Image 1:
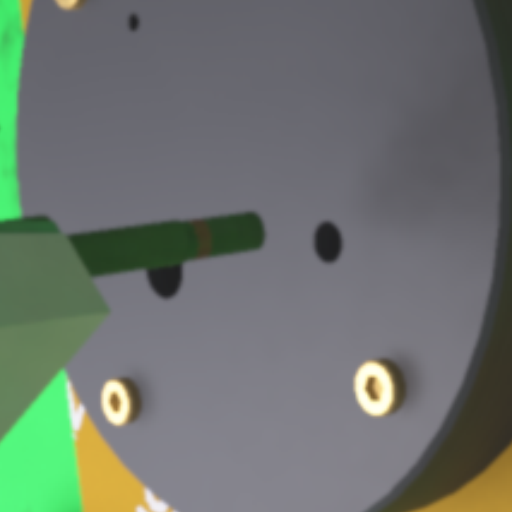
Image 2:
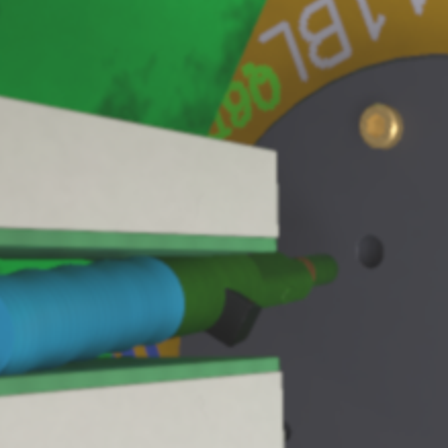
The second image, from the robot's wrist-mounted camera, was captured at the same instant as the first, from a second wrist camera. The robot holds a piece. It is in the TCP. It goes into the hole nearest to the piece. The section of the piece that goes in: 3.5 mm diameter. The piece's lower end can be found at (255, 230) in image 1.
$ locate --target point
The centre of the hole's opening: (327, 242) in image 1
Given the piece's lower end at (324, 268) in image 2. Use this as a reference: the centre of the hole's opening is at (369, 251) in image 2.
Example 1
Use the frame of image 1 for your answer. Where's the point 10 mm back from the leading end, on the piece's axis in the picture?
(149, 246)
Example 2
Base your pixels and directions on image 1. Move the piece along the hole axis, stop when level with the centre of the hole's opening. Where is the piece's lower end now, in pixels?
(321, 225)
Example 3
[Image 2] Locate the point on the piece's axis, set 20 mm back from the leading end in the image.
(217, 287)
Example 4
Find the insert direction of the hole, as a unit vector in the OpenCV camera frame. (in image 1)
[0.61, -0.07, 0.79]
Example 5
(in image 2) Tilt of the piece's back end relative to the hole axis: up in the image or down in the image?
Down
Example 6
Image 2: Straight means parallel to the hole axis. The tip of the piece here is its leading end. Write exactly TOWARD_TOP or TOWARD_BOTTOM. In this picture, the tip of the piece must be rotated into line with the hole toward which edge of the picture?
TOWARD_BOTTOM
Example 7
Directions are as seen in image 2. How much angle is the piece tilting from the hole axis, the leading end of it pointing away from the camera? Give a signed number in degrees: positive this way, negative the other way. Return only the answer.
10
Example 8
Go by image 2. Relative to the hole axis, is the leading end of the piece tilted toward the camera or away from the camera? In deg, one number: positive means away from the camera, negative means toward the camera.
10
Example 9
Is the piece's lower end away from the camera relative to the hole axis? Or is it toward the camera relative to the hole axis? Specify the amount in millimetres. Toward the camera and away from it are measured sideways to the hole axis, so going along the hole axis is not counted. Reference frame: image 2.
0.4 mm away
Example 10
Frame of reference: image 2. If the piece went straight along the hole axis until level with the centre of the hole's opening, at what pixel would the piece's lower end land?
(367, 266)
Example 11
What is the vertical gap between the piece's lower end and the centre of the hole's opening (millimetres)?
7.6
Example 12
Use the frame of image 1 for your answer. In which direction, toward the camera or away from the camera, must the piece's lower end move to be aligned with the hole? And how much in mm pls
0.7 mm toward
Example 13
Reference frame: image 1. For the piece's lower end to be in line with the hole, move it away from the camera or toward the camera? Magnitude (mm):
0.7 mm toward
